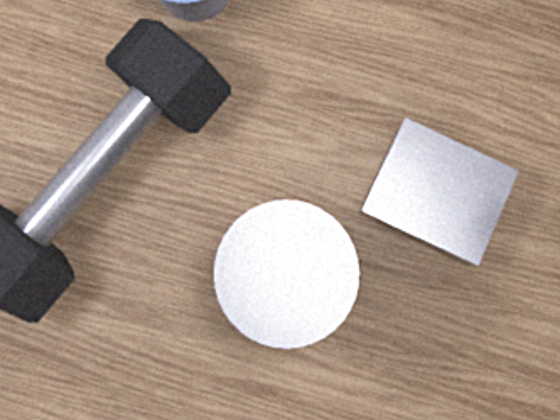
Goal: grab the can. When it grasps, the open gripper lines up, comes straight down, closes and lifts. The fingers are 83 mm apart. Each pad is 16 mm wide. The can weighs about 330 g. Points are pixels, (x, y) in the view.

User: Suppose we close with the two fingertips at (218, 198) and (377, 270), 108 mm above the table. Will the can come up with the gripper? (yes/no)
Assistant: yes
